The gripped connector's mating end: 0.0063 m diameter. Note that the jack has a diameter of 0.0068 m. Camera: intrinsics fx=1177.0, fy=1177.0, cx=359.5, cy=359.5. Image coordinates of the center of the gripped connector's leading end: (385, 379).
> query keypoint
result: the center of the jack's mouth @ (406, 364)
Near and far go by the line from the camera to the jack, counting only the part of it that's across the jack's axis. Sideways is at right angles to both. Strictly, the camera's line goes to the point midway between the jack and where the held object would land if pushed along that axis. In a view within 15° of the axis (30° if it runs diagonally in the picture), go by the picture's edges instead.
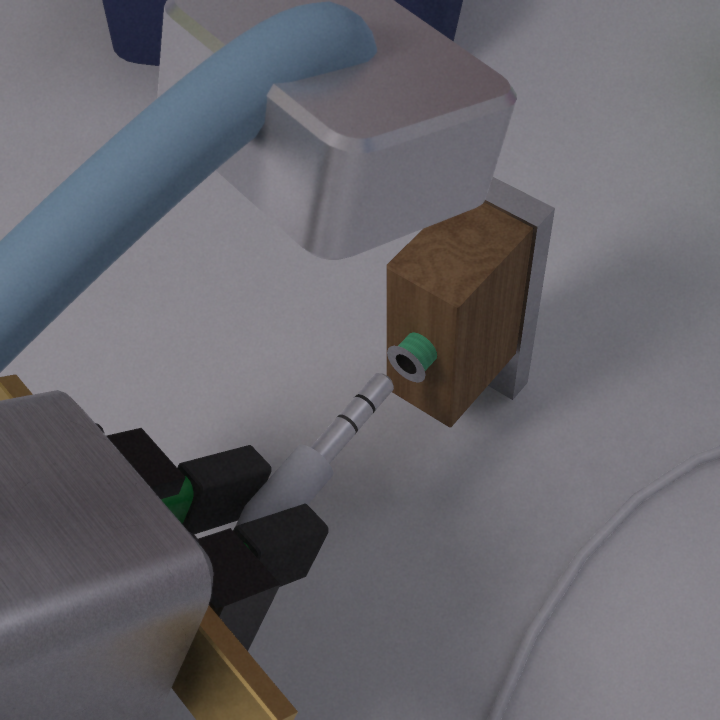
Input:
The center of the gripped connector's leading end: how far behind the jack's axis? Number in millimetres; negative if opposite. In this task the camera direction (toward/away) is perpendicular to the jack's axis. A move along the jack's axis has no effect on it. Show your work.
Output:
Tip at (385, 379), jack at (406, 364)
Gap along the axis ≈ 6.7 mm
Pushed straight in, it lands at (401, 363)
Its miss has a component of 2.8 px away from the viewer
Scale that way ≈ 1.88 px/mm
Offset = 2.8 / 1.88 = 1.5 mm
So: 1.5

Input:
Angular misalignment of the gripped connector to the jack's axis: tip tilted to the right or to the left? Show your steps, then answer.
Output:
Tip at (385, 379)
30 mm back along its center line: (315, 461)
If it were straight, that would be at (312, 458)
The difference has a component of 4.2 px to the right
At about 4.07 px/mm, that's 4.2 / 4.07 = 1.0 mm
Its rear end leans asin(1.0 / 30) = 2° that way, so its tip points to the left
So: left
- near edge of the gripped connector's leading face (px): (388, 376)
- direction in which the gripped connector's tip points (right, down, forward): [0.59, -0.66, 0.46]
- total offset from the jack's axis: 1.8 mm
